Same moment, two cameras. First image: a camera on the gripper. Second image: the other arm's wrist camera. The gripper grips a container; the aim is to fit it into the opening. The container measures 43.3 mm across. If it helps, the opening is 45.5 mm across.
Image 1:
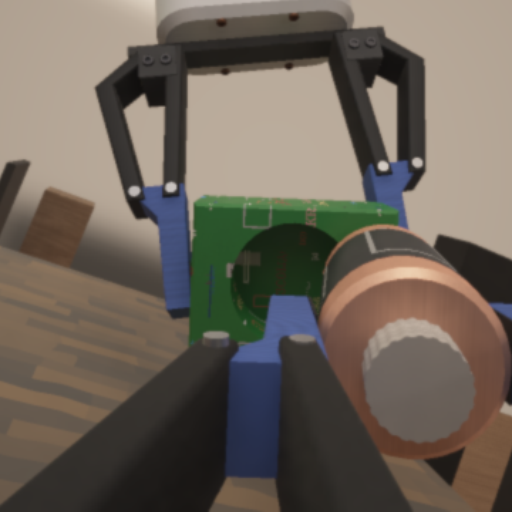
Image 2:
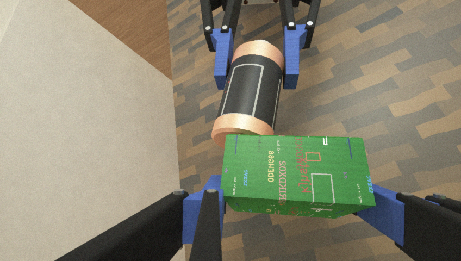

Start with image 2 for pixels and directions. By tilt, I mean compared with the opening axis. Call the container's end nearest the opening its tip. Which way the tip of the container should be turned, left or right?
It should be turned to the right.
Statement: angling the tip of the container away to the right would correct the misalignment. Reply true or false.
true
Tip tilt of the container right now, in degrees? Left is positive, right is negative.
+7°
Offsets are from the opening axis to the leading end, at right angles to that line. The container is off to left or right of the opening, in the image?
Left
